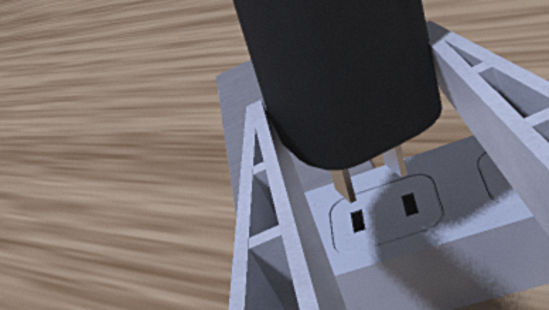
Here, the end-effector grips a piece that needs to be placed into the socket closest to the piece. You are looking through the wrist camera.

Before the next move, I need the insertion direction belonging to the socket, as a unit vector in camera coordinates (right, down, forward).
[0.48, 0.79, 0.38]
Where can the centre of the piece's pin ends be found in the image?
(371, 183)
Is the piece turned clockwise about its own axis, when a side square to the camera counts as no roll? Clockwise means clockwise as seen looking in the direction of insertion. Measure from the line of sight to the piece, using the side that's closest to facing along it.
no
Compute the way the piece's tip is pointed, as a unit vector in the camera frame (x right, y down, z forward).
[0.33, 0.84, 0.44]
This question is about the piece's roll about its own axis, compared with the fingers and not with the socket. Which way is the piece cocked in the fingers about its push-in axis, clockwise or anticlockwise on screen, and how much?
anticlockwise, 17°
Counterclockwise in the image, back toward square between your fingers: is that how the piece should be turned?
No
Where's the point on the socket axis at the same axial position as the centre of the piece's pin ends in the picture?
(357, 159)
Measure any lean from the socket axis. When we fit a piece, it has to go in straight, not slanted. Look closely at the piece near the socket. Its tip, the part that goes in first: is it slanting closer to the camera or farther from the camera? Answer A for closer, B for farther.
B
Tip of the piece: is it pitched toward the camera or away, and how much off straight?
Away, 2°
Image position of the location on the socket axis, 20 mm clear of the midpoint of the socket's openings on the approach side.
(351, 148)
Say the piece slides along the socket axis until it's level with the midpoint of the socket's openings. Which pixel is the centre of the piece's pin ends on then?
(398, 238)
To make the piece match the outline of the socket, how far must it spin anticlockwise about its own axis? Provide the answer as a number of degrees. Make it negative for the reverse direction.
-26
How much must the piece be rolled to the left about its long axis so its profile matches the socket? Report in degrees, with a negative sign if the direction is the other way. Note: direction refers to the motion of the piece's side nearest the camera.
26
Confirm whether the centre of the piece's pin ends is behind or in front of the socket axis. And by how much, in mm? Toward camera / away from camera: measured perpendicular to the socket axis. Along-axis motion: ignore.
11 mm in front
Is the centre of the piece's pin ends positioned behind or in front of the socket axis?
in front
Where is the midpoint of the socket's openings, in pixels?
(383, 212)
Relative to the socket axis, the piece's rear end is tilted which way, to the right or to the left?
right
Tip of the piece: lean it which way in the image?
Right
